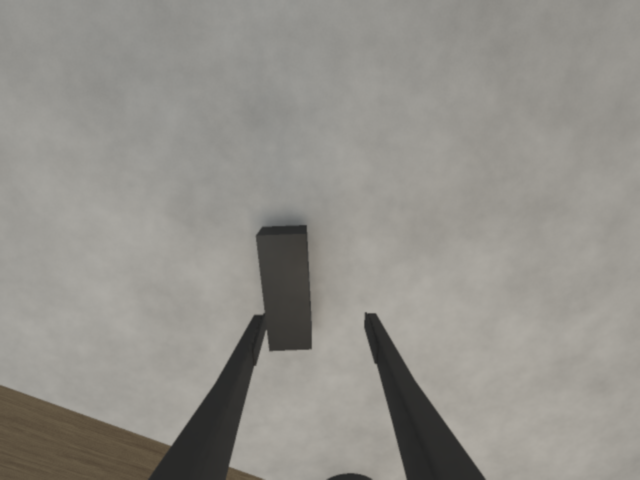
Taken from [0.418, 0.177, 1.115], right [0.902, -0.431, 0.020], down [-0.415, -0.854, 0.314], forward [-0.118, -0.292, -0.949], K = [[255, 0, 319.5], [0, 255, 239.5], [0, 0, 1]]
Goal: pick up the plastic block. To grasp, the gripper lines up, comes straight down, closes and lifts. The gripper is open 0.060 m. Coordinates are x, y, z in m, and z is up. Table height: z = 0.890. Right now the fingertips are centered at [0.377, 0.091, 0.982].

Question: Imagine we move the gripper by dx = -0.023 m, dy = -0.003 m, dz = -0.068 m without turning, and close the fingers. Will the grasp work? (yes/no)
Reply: yes

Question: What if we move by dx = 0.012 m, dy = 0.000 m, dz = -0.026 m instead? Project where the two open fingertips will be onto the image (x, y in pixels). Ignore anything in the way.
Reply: [287, 291] and [372, 290]

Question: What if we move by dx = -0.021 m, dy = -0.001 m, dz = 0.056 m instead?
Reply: [198, 423] and [343, 420]
